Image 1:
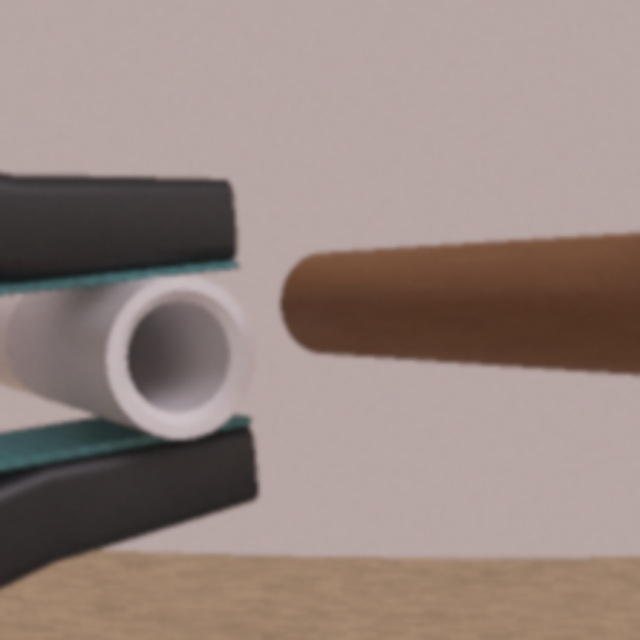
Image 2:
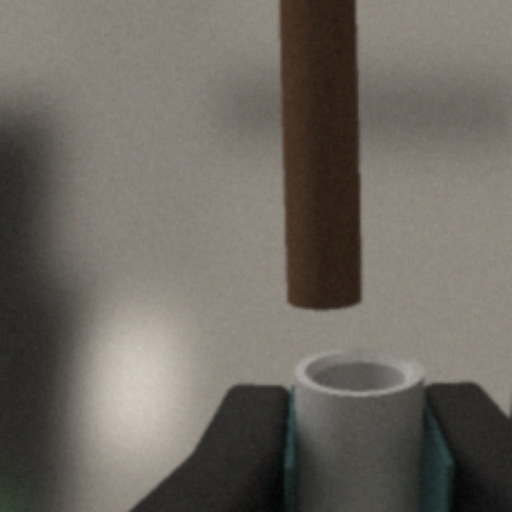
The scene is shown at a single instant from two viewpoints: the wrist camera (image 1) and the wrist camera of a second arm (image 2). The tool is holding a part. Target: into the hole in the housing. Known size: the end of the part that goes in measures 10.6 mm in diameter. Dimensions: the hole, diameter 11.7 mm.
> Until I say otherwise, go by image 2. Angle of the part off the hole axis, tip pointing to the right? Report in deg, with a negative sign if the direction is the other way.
+1
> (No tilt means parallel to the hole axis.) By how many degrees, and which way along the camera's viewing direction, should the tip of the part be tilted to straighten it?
2° away from the camera
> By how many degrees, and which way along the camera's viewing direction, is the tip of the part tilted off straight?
2° toward the camera
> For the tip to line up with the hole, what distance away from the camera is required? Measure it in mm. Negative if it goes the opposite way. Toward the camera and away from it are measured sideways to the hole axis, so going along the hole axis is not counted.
-14
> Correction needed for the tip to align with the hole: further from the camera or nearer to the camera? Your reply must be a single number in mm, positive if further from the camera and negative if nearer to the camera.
-14
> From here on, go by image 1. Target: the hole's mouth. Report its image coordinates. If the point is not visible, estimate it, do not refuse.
(183, 357)
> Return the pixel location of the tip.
(324, 303)
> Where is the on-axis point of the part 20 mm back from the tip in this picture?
(442, 303)
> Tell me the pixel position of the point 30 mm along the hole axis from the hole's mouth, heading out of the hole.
(331, 378)
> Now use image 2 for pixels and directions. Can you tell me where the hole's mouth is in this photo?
(359, 370)
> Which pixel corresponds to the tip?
(324, 300)
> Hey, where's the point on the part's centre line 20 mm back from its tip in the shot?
(321, 158)
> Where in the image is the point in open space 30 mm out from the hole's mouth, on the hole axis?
(359, 135)
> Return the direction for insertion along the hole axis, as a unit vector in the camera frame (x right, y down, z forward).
[0.01, 1.00, 0.09]
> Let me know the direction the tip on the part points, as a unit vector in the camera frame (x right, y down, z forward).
[0.02, 1.00, 0.06]
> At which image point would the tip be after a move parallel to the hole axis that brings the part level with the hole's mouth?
(324, 335)
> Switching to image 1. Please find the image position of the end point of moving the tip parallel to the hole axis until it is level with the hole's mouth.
(299, 302)
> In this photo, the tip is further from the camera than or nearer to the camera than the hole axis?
Further
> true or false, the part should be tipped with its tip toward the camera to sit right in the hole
false
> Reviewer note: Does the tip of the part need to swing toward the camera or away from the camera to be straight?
The tip needs to swing 2° away from the camera.
